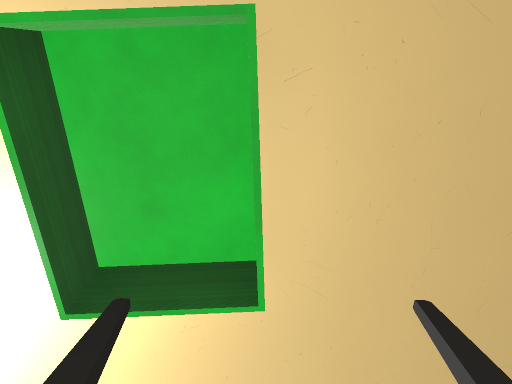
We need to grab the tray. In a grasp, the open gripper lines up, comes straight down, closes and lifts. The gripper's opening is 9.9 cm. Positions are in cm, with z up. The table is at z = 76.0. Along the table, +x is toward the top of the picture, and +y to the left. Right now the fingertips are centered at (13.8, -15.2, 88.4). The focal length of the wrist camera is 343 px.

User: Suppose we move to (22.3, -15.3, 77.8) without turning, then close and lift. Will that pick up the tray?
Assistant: Yes
